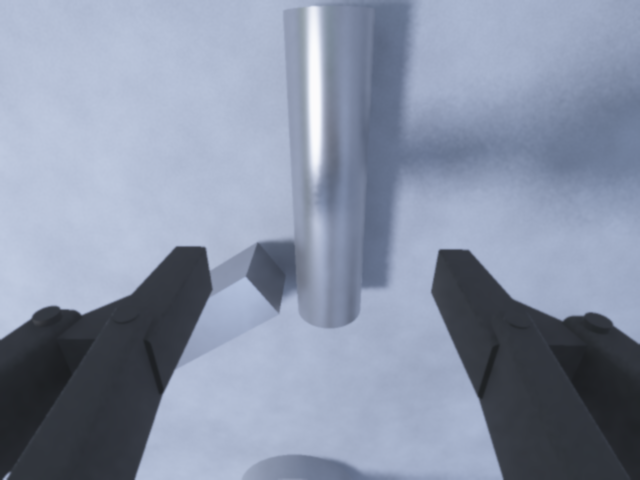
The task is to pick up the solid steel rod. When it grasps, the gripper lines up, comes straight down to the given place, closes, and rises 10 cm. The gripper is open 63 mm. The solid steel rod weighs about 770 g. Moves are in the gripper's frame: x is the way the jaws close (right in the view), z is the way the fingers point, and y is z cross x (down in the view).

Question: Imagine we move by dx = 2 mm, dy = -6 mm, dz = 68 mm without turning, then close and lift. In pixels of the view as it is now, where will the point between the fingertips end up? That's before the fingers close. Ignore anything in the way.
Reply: (326, 175)

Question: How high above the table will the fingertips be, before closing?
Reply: 8 mm

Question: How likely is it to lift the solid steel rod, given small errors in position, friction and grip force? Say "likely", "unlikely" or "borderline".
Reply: likely

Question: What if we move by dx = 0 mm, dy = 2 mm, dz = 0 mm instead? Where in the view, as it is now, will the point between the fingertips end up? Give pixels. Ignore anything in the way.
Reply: (321, 277)

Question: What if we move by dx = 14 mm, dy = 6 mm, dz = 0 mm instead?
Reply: (368, 287)

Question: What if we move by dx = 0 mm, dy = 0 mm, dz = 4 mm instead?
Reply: (321, 262)

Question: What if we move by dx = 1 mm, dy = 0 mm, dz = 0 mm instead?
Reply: (323, 270)

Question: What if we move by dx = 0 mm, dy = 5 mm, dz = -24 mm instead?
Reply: (320, 347)

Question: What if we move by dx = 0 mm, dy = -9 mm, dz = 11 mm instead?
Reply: (322, 226)

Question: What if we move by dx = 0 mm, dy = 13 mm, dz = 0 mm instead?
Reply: (321, 306)
